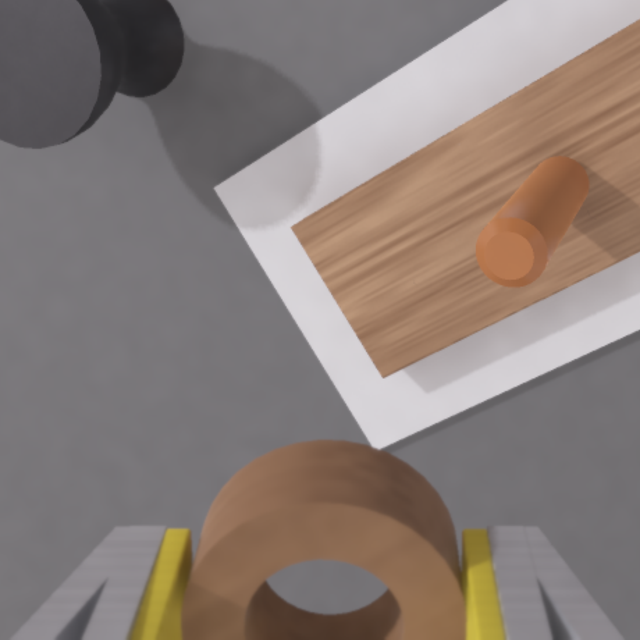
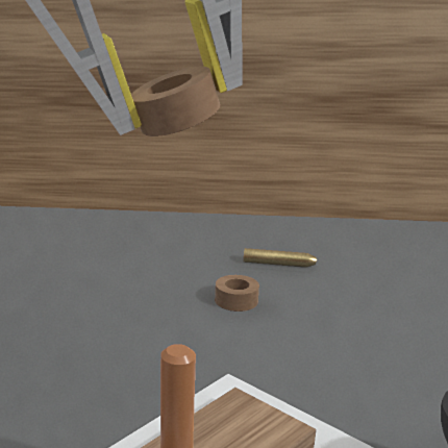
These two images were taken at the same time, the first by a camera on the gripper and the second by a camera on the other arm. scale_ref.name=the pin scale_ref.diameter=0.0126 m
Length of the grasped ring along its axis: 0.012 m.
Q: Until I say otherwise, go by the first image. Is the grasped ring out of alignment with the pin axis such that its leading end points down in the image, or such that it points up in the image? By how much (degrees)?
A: Up, 1°
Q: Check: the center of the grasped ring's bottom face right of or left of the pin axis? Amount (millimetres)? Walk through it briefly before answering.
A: Leading end at [329, 553], pin at [508, 256]
Gap along the axis ≈ 81.9 mm
Pushed straight on, it lands at [499, 296]
Its miss has a component of 8.2 px left
Scale that way ≈ 5.77 px/mm
Offset = 8.2 / 5.77 = 1.4 mm
Final answer: Left, 1.4 mm
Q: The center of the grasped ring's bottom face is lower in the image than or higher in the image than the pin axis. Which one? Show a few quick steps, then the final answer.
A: Leading end at [329, 553], pin at [508, 256]
Gap along the axis ≈ 81.9 mm
Pushed straight on, it lands at [499, 296]
Its miss has a component of 41.4 px down in the image
Scale that way ≈ 5.53 px/mm
Offset = 41.4 / 5.53 = 7.5 mm
Final answer: Lower
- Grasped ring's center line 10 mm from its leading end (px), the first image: [324, 617]
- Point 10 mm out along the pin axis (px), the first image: [496, 273]
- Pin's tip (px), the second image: [178, 350]
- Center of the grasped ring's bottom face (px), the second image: [180, 118]
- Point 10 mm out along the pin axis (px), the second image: [178, 326]
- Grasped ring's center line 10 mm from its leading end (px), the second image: [171, 88]
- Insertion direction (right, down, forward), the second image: [0.03, 0.89, 0.45]
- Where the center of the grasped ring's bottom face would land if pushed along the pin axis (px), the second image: [177, 339]
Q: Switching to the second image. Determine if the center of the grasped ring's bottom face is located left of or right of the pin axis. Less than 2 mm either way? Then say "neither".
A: neither
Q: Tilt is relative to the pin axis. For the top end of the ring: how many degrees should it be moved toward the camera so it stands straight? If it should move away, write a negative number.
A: -4°
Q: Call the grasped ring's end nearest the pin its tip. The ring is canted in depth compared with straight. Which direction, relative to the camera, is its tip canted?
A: Away from the camera
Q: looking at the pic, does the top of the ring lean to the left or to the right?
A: left
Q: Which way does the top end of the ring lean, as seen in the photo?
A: Left
